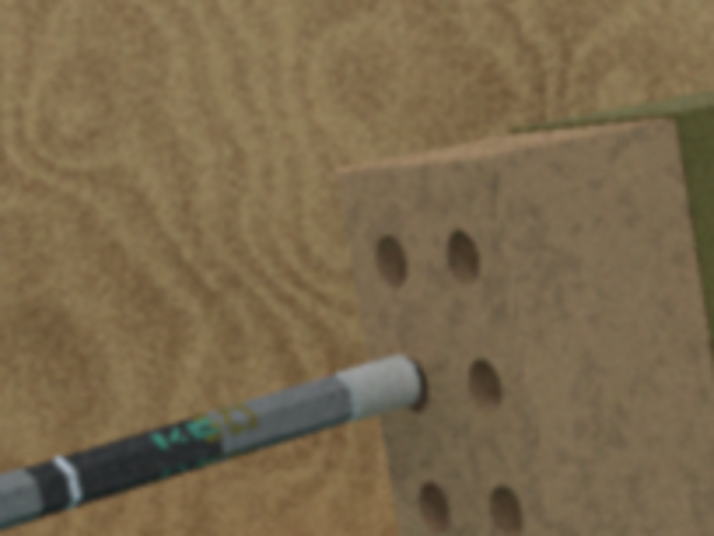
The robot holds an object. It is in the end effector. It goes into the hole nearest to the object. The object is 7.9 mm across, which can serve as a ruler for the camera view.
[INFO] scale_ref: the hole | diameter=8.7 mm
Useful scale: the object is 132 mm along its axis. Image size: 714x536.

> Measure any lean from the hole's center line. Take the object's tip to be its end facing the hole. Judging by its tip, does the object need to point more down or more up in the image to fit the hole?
down
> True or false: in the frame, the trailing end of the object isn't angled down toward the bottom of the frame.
False
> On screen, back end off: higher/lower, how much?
Lower, 3°
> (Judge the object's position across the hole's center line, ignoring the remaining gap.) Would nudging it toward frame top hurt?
Yes
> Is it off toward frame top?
Yes
